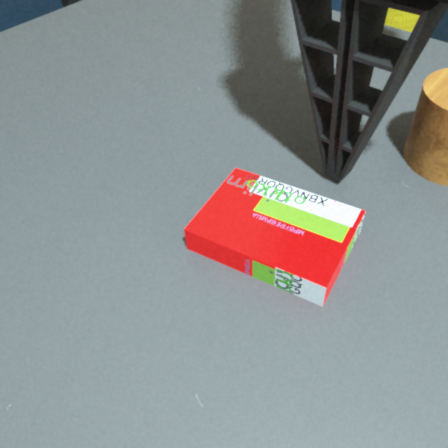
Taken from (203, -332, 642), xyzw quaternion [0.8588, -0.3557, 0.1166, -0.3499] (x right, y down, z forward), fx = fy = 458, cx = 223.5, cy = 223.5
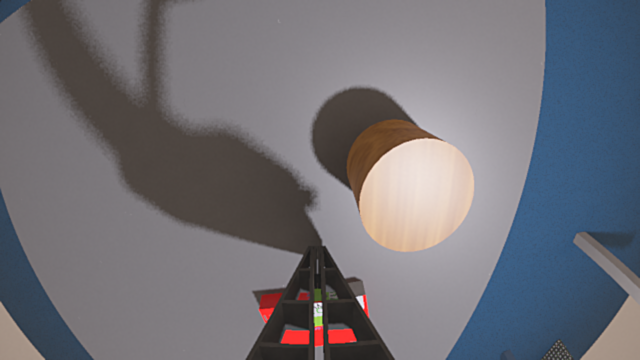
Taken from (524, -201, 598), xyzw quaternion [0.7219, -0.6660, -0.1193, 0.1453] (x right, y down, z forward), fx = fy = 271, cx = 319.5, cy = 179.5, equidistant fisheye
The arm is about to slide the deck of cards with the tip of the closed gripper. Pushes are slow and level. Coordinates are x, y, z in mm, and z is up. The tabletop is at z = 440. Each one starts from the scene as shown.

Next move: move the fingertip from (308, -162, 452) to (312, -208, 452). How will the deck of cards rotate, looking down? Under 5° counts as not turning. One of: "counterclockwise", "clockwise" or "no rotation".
counterclockwise

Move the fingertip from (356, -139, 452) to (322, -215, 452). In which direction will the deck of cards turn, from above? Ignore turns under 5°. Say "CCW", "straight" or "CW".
CCW

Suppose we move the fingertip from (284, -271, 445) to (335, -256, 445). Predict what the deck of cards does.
It slides, and turns counterclockwise by about 20° (seen from above).

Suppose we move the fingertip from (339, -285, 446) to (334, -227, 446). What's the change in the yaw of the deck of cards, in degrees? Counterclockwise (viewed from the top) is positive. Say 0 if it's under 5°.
-14

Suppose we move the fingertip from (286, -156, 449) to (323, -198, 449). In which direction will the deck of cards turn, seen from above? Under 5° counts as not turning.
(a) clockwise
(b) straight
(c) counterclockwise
b

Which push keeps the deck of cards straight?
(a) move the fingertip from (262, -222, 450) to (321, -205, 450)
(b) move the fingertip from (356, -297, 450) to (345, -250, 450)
(b)

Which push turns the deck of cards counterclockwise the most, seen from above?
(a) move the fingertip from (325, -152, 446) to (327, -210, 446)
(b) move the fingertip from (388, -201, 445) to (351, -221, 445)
(a)

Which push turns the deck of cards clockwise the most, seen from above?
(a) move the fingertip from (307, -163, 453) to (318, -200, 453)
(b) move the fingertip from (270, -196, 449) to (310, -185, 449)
(b)
